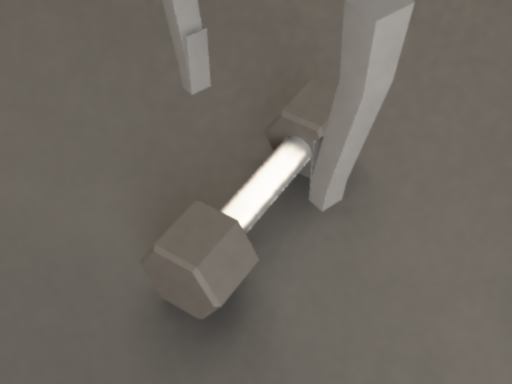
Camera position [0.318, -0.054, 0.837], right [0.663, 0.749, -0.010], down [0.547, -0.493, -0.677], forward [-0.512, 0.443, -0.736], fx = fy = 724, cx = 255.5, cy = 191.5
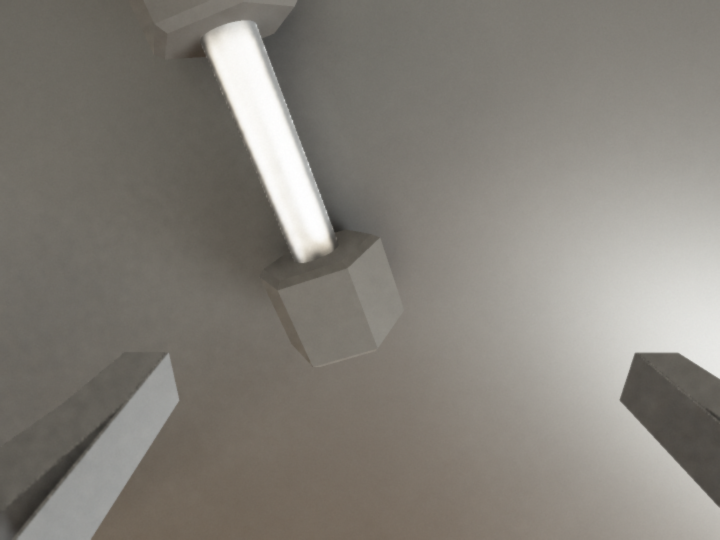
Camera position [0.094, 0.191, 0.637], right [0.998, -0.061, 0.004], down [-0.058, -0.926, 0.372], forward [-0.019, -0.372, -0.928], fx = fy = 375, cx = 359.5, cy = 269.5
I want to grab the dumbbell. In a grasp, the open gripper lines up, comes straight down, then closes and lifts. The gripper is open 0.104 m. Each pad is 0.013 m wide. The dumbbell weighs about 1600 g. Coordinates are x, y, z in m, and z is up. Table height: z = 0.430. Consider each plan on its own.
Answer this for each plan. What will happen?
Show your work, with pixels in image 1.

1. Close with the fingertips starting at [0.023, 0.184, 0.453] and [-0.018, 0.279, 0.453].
Open fingertips: [237, 167] and [292, 86]
Their height above the table: 0.023 m
Way in: clear.
The fingers overlap it by 0.011 m from their tips.
They only catch its edge, so the first finger pushes it aside.
Answer: A finger catches its edge, and pushes it aside.

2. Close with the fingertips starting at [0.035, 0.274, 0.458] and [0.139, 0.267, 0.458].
Open fingertips: [334, 116] and [433, 192]
Their height above the table: 0.028 m
Way in: a finger hits the dumbbell at [335, 88].
Answer: A finger hits the dumbbell on the way in.
